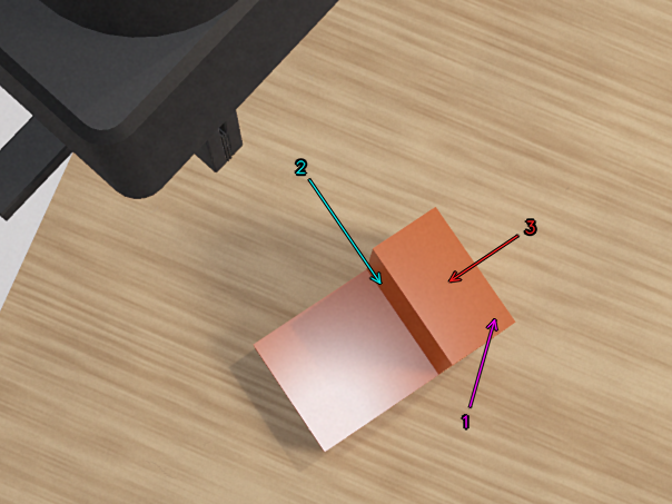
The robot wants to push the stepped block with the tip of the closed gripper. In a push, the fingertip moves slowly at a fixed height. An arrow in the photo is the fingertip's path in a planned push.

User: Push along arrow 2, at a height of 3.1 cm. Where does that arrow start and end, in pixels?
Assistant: From (309, 179) to (380, 282)

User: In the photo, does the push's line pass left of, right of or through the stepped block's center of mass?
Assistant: Through it

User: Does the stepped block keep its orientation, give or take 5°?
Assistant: Yes.
